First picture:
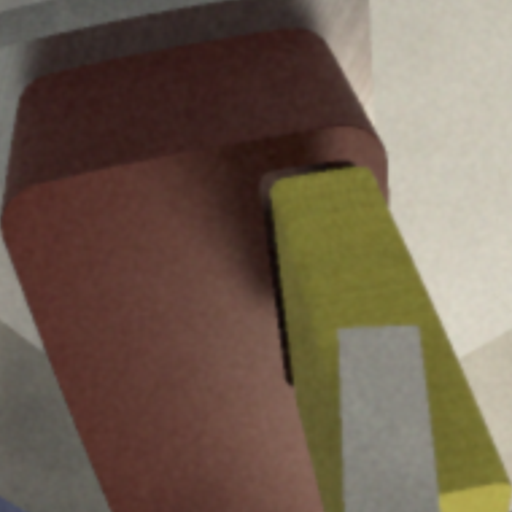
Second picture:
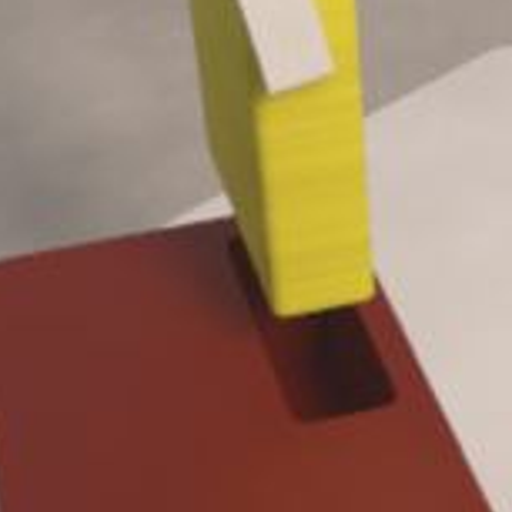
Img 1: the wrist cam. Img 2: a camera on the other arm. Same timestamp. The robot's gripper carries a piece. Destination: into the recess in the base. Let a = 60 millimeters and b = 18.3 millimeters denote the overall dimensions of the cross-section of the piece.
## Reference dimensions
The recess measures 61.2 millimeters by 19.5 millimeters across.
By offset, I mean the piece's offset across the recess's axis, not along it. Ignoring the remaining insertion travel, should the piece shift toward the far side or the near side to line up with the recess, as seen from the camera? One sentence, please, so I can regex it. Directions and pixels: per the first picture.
It should shift toward the far side.
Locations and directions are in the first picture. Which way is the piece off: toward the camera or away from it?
Toward the camera, 9.1 mm.
